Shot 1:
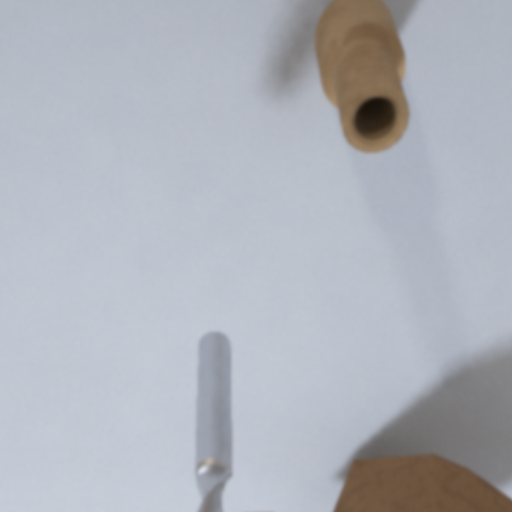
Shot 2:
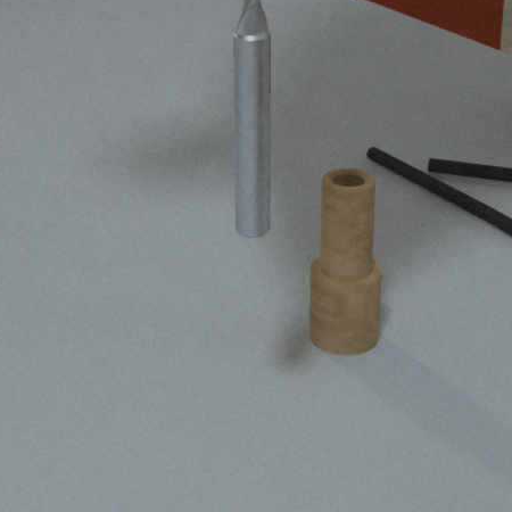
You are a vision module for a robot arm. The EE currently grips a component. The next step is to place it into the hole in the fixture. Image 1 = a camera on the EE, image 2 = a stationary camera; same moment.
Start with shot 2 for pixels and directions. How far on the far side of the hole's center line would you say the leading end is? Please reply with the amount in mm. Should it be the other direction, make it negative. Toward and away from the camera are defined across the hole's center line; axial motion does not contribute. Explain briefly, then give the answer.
Shot 2: leading end at (252, 231), hole at (348, 178)
Shot 1: leading end at (214, 343), hole at (375, 120)
Let g be the gap along the axis, d the offset away from shot 2's camera, and s the offset to the right in shot 2
s ≈ -17.5 mm
In shot 2 it looks -9.6 mm out along the axis: 0.91 g + 0.42 d + 0.02 s = -9.6
In shot 1 it looks 25.3 mm out along the axis: 0.4 g - 0.76 d + 0.51 s = 25.3
Solving: g = 8.5 mm, d = -40.5 mm
Answer: -40.5
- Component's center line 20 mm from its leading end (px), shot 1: (214, 412)
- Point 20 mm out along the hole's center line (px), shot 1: (390, 177)
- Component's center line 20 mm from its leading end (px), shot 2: (252, 123)
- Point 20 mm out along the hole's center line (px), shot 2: (351, 85)
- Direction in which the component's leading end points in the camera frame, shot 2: [0.04, 0.91, 0.42]
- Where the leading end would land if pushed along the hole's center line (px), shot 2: (253, 274)
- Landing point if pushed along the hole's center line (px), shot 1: (214, 317)
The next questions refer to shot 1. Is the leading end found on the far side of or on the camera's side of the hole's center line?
Far side
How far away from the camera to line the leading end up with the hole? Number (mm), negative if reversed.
-31.6
